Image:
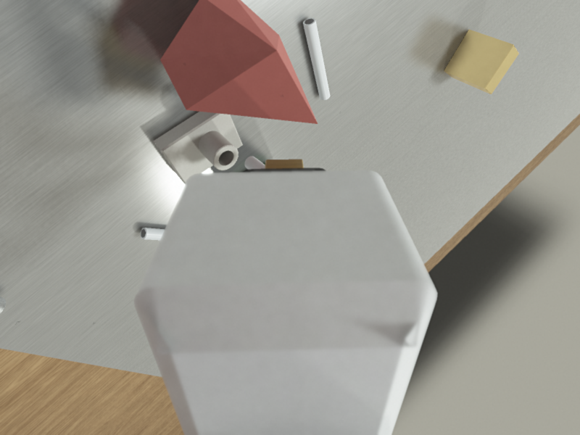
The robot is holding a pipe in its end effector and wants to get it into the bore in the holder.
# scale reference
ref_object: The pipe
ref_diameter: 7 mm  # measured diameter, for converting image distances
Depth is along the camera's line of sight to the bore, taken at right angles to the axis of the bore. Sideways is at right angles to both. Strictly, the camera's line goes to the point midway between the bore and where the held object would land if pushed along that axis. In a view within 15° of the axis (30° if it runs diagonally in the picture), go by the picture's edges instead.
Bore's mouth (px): x=226, y=158
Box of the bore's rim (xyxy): [218, 150, 233, 165]
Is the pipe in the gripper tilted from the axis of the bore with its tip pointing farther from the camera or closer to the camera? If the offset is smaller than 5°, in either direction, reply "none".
Farther
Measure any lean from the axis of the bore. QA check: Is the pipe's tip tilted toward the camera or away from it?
The tip is tilted 11° away from the camera.
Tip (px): x=250, y=162
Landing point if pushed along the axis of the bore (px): x=240, y=153
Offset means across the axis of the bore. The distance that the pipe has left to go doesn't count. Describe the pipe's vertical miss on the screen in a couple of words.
Too far up
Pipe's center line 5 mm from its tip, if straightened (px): x=256, y=167
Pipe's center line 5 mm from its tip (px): x=255, y=166
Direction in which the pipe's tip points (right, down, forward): [-0.55, -0.48, 0.68]
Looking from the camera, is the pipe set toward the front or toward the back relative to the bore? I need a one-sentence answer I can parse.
It is set toward the back.
